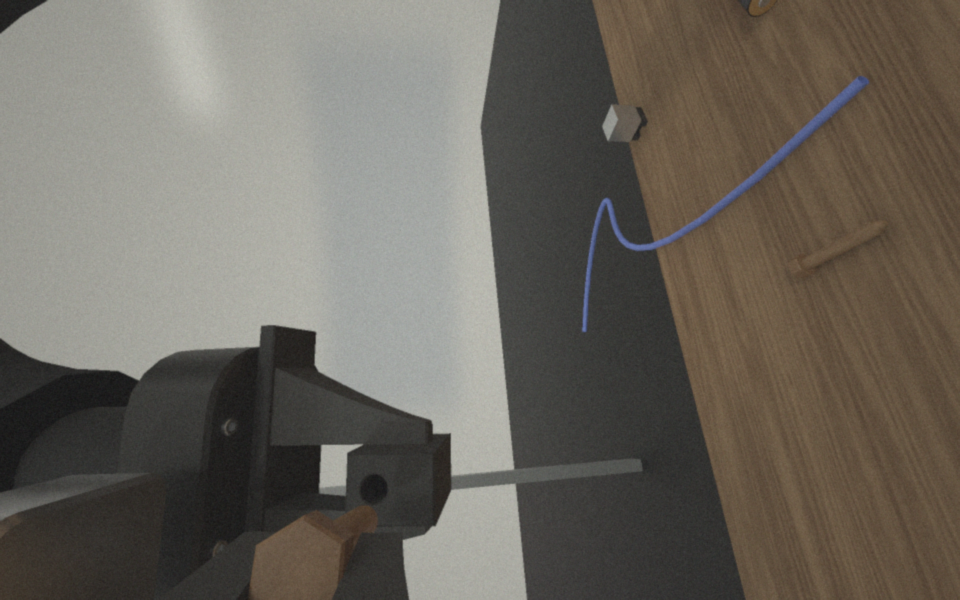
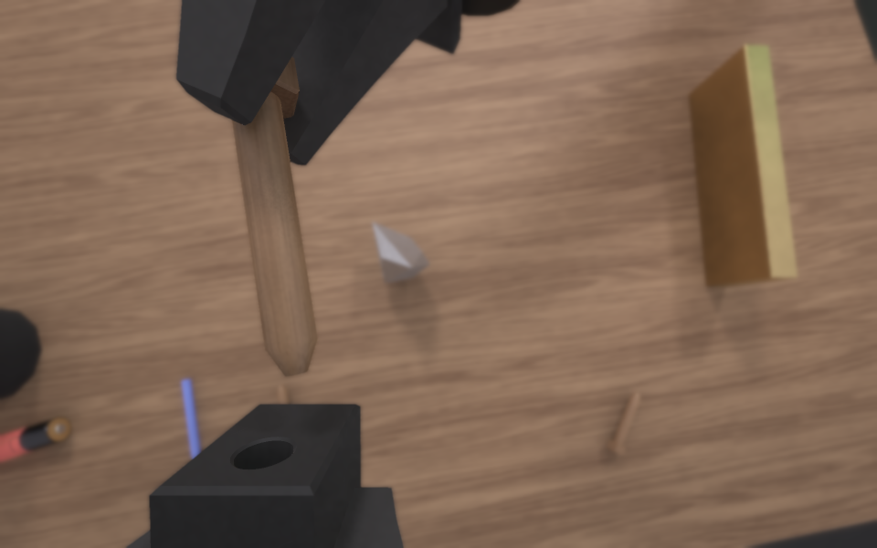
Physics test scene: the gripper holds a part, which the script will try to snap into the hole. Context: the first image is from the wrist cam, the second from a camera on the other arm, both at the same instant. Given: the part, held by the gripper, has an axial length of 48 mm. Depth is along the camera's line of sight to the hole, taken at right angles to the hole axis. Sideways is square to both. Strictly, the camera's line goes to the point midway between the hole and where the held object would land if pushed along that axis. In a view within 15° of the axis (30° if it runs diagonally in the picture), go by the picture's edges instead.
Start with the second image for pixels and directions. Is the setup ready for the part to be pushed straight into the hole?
No. Tilt the part's tail end 6.6° right and 11.6° to the near side, pivoting on its tip. Shift the part 4.4 mm left. Then push it straight in.
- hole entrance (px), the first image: x=373, y=489
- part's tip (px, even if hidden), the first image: x=365, y=519
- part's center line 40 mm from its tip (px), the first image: x=315, y=558
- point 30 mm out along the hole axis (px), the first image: x=326, y=532
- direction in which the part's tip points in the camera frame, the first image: [-0.08, 0.37, 0.93]
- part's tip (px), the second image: x=296, y=374
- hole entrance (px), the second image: x=264, y=451
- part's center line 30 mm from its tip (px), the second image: x=266, y=175
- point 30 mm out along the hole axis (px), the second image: x=259, y=238
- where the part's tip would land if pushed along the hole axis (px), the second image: x=298, y=445
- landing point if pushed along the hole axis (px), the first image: x=379, y=505
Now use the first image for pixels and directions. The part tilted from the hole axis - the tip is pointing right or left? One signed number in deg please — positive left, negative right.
7.5
